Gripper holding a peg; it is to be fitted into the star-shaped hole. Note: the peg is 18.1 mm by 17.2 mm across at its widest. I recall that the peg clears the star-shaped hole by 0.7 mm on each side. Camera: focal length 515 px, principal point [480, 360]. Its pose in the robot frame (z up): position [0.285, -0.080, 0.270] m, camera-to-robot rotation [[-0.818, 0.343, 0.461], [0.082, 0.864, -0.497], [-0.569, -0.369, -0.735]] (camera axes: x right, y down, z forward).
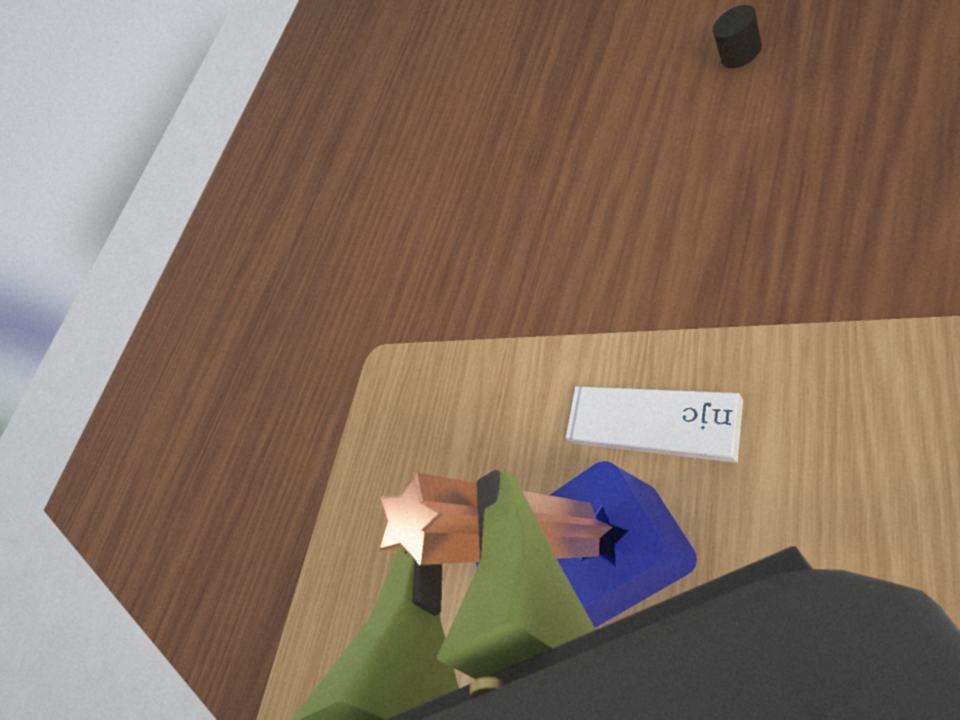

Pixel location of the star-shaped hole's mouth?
[599, 536]

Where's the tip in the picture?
[587, 530]

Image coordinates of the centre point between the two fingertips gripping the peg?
[459, 503]

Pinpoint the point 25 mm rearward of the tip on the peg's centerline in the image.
[557, 528]

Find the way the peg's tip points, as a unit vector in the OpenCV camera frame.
[0.54, 0.28, 0.79]

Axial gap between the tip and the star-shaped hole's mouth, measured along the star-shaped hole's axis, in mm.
9 mm

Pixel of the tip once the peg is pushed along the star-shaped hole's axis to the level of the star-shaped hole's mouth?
[597, 533]

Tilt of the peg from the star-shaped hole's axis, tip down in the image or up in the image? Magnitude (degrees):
5° up

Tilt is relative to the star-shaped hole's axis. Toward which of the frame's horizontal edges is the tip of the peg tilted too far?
Toward the top edge

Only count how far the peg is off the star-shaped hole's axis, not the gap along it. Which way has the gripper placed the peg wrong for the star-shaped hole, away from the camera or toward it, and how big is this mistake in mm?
Away from the camera, 1 mm.

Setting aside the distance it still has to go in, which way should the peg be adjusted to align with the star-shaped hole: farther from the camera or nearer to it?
Nearer

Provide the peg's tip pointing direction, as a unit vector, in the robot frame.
[0.02, -0.10, -0.99]

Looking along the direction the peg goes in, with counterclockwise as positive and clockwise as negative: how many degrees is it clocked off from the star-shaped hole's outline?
-5°

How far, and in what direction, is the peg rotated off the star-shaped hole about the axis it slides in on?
5 degrees clockwise

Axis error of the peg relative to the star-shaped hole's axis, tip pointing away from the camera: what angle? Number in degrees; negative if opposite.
+3

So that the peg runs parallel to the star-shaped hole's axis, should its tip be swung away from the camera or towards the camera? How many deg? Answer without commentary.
3° towards

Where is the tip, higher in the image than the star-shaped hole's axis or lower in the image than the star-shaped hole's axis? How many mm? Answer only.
1 mm higher

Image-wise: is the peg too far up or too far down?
Too far up
